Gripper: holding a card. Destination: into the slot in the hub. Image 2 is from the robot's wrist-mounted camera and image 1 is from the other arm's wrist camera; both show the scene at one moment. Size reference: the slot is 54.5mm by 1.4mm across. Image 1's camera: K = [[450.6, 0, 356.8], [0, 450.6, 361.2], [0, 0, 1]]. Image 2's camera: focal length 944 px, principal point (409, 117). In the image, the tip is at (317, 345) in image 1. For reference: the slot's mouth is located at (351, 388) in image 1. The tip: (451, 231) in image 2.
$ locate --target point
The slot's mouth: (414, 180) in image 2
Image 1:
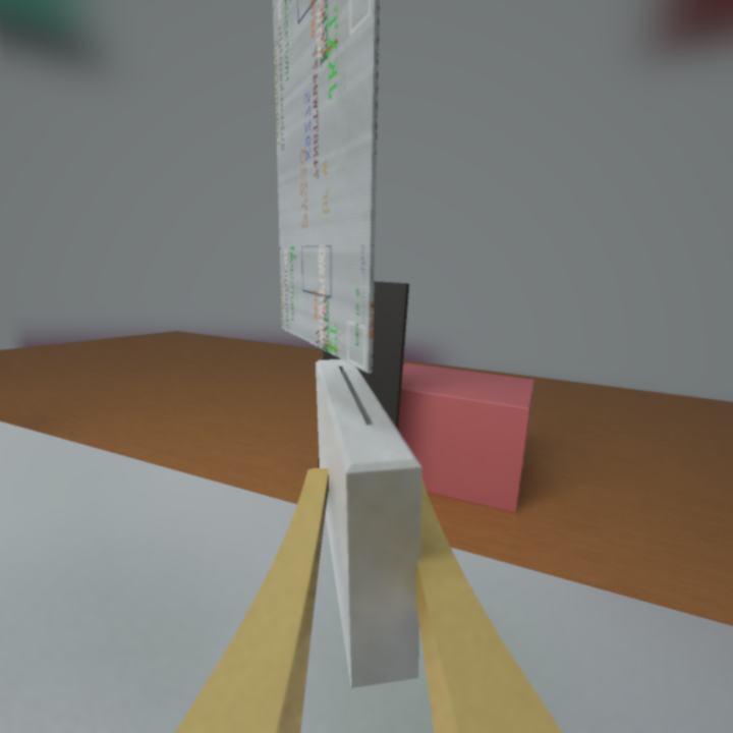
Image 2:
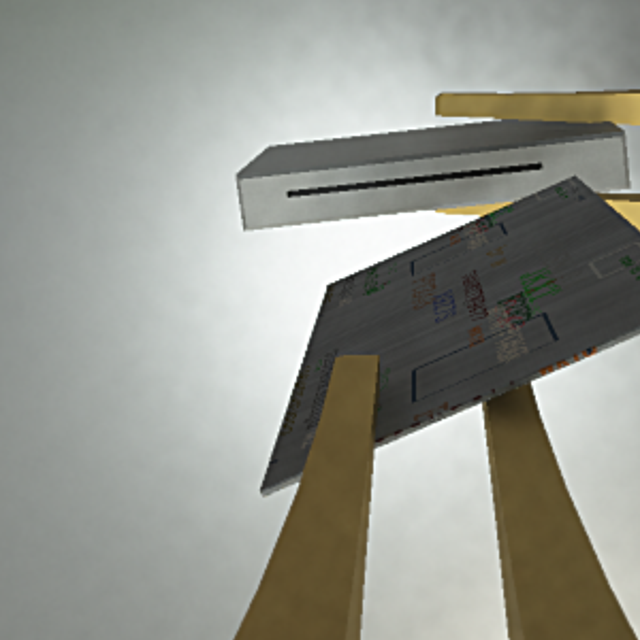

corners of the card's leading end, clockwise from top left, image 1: (283, 329), (286, 329), (368, 371), (364, 371)
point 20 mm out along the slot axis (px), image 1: (350, 311)
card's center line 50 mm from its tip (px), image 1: (314, 112)
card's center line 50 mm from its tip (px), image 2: (466, 303)
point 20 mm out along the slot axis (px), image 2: (412, 199)
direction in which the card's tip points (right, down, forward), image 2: [0.00, -0.09, 1.00]
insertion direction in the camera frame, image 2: [0.02, -0.12, 0.99]
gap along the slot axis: 12.9 mm
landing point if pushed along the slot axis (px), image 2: (450, 217)
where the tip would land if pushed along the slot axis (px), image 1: (319, 398)
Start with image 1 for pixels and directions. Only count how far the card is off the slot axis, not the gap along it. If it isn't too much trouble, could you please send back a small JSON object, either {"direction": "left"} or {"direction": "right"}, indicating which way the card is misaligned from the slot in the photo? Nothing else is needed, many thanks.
{"direction": "left"}
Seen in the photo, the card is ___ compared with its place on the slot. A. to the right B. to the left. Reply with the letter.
B
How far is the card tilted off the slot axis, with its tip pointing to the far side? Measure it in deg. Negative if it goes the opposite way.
+1.4
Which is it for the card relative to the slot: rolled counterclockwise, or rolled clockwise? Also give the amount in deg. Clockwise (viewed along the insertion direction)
counterclockwise, 17.5 degrees
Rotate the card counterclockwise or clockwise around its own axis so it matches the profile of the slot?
clockwise
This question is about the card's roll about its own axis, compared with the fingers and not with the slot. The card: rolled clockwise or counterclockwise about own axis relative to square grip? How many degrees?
counterclockwise, 23.1 degrees
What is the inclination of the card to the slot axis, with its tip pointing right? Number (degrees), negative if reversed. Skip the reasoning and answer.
-1.6
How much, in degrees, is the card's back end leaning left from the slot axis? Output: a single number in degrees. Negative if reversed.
-1.6
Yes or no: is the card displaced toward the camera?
Yes
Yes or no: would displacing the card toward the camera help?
No
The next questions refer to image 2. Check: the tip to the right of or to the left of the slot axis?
right
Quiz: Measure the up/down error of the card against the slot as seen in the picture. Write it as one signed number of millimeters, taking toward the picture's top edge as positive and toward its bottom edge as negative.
-8.1 mm
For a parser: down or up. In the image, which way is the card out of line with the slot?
down
